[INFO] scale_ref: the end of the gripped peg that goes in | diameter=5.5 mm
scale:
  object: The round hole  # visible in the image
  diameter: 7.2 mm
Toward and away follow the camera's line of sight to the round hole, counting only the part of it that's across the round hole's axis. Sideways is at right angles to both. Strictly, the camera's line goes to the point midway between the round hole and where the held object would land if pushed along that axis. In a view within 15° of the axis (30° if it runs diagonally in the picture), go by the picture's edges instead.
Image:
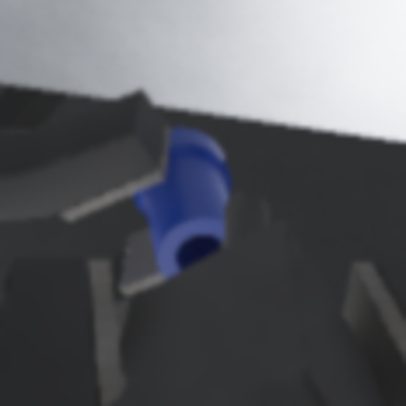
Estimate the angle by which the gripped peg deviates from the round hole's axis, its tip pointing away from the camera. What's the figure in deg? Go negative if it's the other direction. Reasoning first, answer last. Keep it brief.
Tip at (246, 210)
30 mm back along its center line: (249, 313)
If it were straight, that would be at (313, 378)
The difference has a component of 69.3 px towards the camera
At about 8.26 px/mm, that's 69.3 / 8.26 = 8.4 mm
Its rear end leans asin(8.4 / 30) = 16° that way, so its tip points away from the camera
So: 16

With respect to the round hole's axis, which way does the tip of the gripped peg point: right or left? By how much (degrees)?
7 degrees right

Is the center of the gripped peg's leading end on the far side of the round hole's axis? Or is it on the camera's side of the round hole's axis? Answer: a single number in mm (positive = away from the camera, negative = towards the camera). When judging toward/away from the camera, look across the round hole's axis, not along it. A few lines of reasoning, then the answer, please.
Tip at (246, 210), round hole at (201, 256)
Gap along the axis ≈ 3.1 mm
Pushed straight in, it lands at (241, 197)
Its miss has a component of 44.7 px towards the camera
Scale that way ≈ 6.36 px/mm
Offset = 44.7 / 6.36 = 7.0 mm
So: -7.0

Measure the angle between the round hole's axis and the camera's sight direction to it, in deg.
36

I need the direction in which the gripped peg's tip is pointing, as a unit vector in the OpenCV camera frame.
[0.21, -0.18, 0.96]

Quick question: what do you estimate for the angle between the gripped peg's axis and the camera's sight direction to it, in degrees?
19
